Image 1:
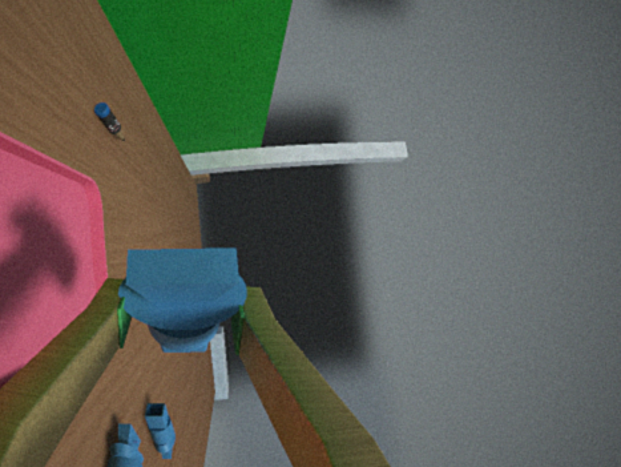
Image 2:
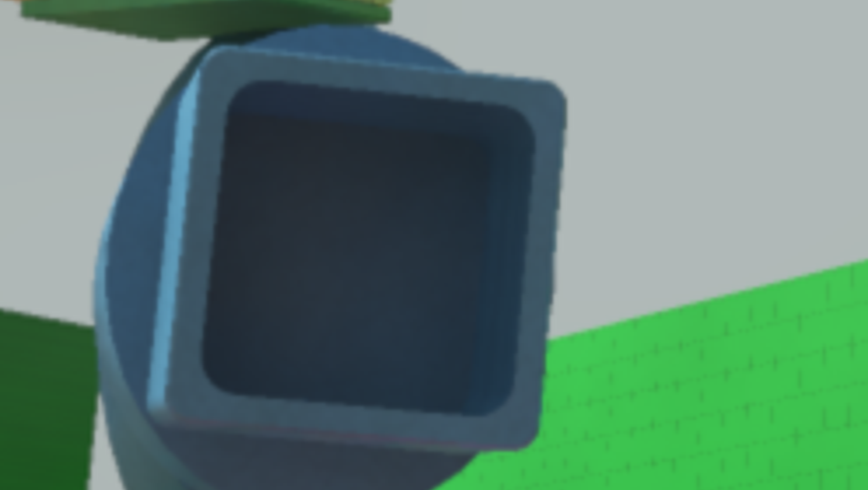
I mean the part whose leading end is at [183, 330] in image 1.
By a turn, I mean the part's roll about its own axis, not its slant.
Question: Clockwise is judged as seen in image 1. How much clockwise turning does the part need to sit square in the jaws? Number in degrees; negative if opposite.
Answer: 5

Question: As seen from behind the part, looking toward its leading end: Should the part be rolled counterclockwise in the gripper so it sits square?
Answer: No

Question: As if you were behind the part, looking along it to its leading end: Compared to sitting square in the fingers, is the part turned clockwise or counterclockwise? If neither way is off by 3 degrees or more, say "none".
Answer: Counterclockwise

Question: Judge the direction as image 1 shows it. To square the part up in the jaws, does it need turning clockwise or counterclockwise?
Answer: Clockwise
